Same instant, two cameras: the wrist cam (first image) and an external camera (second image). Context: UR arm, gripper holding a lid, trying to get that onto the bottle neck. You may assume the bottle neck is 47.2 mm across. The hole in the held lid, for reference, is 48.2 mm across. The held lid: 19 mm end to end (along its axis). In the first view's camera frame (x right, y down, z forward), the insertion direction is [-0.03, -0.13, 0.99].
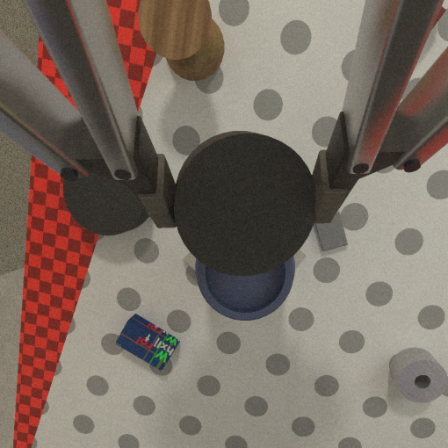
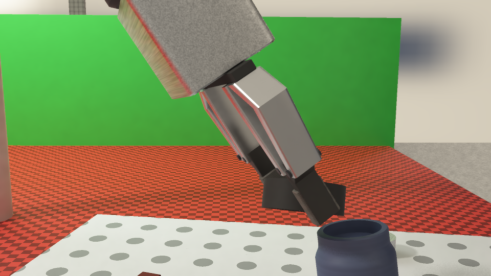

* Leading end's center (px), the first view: [240, 199]
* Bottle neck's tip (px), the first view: [245, 273]
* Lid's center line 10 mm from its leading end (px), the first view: [244, 204]
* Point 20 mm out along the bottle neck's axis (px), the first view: [245, 281]
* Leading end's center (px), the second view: [302, 211]
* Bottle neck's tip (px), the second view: [352, 228]
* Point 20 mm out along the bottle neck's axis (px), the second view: [348, 199]
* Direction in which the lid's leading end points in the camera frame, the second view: [-0.10, 0.98, -0.15]
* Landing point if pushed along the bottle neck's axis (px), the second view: [305, 239]
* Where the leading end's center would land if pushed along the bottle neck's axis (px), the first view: [240, 201]
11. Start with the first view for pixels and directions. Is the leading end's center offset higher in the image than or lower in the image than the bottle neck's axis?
Higher
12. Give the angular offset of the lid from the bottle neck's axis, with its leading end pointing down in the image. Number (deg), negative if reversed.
-16.2
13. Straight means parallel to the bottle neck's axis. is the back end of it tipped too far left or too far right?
right
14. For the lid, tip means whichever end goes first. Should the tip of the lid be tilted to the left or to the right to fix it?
The tip should be tilted to the right.
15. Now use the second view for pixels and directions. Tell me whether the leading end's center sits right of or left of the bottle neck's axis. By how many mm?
30.9 mm left
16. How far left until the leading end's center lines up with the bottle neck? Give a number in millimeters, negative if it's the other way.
-30.9
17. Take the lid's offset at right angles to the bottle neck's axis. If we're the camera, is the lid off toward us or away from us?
toward us
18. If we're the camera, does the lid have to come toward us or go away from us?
away from us
